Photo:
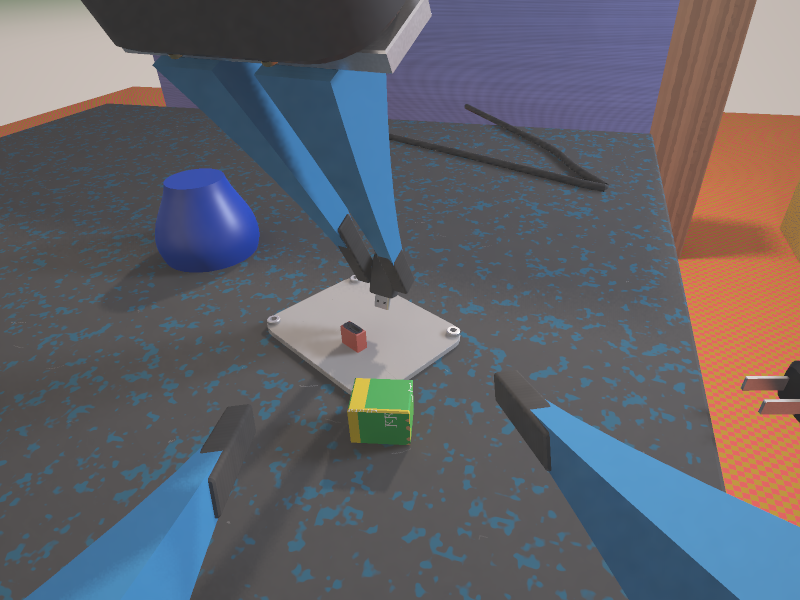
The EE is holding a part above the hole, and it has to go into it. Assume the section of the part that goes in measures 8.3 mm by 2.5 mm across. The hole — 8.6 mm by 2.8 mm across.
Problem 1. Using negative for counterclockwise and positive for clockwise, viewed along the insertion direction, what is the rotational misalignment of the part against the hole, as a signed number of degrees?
-15°

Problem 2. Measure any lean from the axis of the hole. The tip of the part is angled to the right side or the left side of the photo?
It is angled to the left side.

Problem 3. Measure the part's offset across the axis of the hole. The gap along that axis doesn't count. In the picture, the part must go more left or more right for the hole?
More left

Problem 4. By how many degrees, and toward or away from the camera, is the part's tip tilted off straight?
13 degrees, toward the camera.

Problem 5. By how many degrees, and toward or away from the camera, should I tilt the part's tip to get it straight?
13 degrees, away from the camera.

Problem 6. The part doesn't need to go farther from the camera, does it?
No, it doesn't.

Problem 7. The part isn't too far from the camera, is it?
Yes, it is.

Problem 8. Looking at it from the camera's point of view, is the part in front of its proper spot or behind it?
behind
